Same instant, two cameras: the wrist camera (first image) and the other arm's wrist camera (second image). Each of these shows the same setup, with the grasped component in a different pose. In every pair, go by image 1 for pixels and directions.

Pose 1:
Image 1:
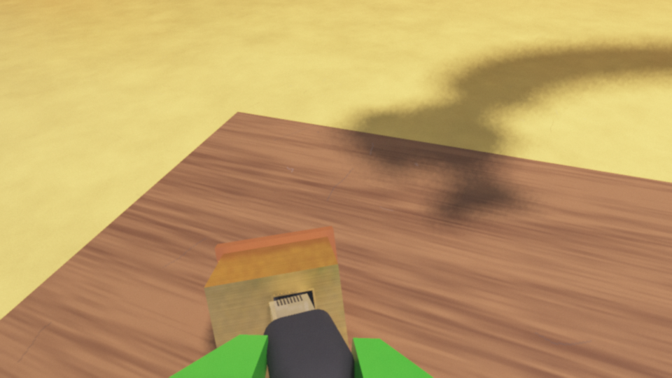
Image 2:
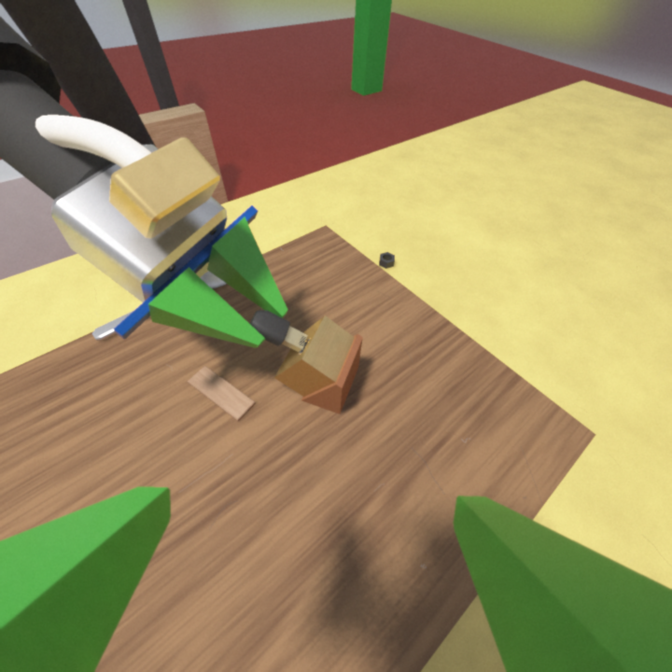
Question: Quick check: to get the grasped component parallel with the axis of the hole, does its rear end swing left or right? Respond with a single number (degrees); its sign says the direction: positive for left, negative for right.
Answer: 10
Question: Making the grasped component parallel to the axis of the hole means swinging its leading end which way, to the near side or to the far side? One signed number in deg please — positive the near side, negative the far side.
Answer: 2
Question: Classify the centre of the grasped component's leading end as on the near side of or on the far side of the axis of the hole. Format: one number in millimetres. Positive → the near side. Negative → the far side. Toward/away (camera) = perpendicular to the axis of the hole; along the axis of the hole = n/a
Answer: -0.1
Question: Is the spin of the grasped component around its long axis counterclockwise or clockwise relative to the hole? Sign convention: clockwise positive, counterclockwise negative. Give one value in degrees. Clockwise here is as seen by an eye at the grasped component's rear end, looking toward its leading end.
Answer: 2
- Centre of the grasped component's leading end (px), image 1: (289, 307)
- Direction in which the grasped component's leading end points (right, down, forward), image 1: [-0.30, -0.12, 0.95]

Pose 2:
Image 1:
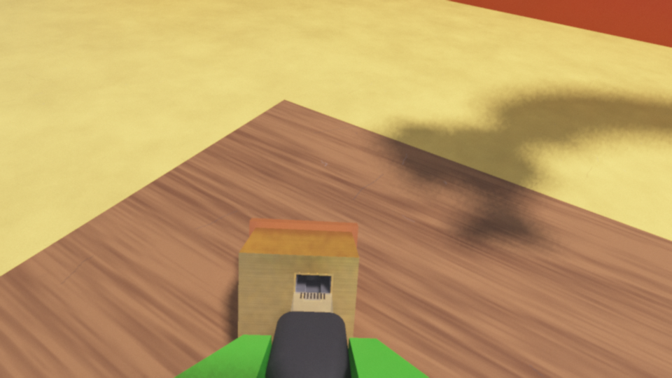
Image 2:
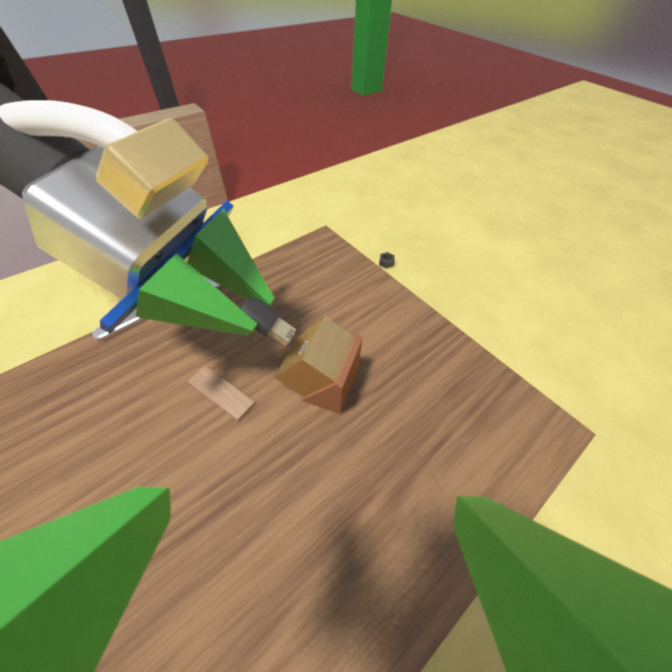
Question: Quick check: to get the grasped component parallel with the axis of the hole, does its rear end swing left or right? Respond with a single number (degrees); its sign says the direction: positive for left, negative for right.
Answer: 0
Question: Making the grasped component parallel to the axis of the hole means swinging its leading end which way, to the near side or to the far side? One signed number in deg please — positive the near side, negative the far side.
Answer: 0
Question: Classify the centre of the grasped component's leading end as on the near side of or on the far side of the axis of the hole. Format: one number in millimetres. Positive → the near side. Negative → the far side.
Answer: 0.0
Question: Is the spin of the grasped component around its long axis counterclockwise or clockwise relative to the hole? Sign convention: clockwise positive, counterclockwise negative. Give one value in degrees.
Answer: 0
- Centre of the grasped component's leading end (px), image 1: (312, 302)
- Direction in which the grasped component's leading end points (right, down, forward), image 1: [-0.04, -0.18, 0.98]

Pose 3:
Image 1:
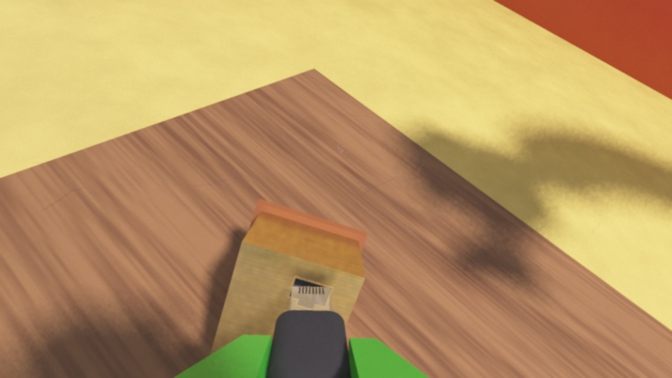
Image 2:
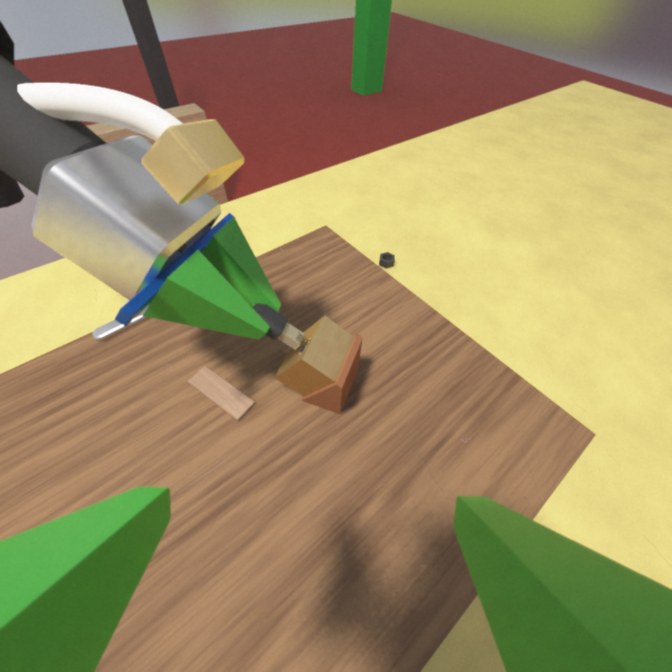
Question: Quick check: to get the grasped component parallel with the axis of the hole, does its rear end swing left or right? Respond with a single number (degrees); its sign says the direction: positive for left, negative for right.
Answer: 3
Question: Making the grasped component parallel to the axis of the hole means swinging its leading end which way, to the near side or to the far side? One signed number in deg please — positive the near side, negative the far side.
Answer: 1
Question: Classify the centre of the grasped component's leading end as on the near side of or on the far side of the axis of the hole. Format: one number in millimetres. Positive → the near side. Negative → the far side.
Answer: 2.2
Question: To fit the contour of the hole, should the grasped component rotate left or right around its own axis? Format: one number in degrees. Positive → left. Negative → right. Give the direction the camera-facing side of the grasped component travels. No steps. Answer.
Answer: -15
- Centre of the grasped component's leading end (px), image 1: (311, 295)
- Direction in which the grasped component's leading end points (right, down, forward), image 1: [-0.06, -0.27, 0.96]
